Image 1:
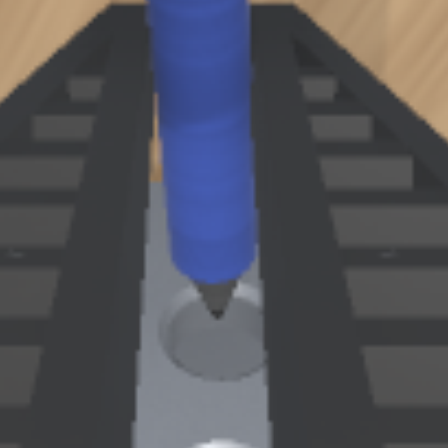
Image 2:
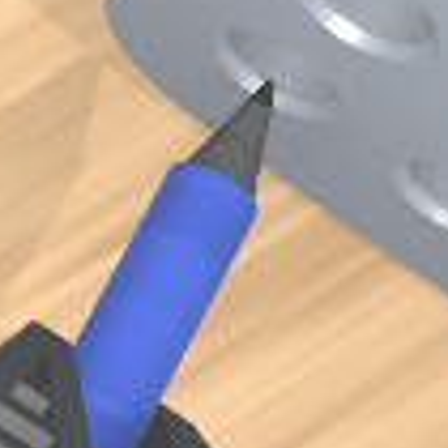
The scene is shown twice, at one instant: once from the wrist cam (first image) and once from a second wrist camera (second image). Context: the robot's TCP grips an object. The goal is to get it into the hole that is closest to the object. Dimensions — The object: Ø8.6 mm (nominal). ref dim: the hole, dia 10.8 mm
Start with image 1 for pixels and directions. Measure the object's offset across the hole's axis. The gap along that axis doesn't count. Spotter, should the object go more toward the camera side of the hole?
Yes
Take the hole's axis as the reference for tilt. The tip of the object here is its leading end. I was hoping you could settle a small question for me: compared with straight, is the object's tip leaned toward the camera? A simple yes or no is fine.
No
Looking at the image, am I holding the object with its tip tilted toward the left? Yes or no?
No
